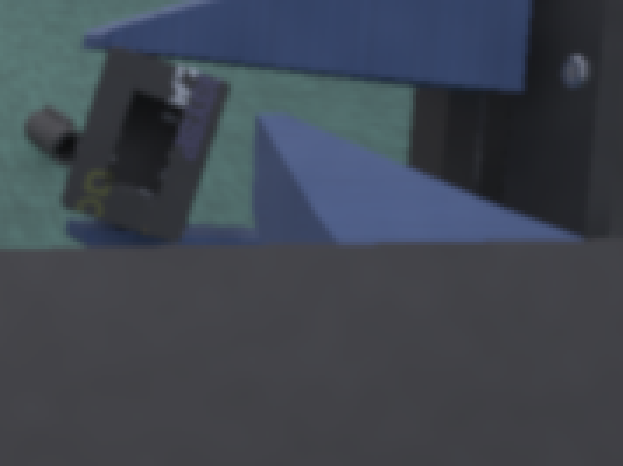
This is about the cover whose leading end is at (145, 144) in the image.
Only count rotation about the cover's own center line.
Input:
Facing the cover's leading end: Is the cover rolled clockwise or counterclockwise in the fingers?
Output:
clockwise
